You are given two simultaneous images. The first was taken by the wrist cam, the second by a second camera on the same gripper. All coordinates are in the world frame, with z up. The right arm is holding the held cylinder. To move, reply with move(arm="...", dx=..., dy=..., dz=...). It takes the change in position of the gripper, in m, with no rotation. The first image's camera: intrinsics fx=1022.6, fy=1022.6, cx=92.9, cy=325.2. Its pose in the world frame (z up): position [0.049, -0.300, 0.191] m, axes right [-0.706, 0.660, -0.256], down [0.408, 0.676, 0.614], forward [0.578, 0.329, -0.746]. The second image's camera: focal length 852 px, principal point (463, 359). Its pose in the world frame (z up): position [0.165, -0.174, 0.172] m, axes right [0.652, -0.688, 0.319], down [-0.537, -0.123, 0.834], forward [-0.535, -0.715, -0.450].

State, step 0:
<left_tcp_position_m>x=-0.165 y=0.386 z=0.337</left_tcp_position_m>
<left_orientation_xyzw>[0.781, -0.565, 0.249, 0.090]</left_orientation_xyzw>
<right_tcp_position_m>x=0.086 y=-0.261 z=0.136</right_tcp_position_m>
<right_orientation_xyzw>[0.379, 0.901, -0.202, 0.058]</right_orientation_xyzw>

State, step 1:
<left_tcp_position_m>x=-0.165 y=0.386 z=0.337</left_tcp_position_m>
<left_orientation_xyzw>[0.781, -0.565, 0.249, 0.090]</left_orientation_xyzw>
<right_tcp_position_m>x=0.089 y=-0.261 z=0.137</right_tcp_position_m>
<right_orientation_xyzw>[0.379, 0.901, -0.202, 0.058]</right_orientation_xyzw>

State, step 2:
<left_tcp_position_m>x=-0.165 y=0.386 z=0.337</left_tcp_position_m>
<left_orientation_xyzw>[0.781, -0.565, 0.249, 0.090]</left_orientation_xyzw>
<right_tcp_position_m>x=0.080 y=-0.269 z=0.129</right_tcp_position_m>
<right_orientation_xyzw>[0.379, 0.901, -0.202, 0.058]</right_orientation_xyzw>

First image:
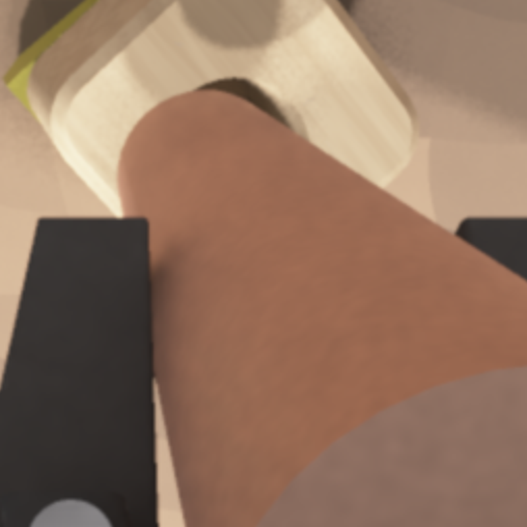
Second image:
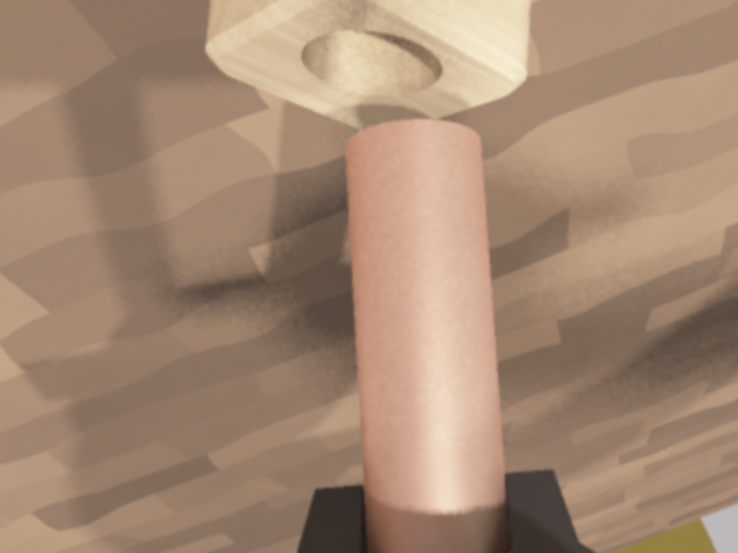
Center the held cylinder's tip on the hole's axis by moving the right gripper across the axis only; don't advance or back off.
move(arm="right", dx=-0.005, dy=0.005, dz=-0.003)
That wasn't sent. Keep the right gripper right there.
move(arm="right", dx=0.000, dy=0.000, dz=0.000)
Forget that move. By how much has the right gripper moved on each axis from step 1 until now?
x=-0.009 y=-0.008 z=-0.008
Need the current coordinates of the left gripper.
x=-0.165 y=0.386 z=0.337
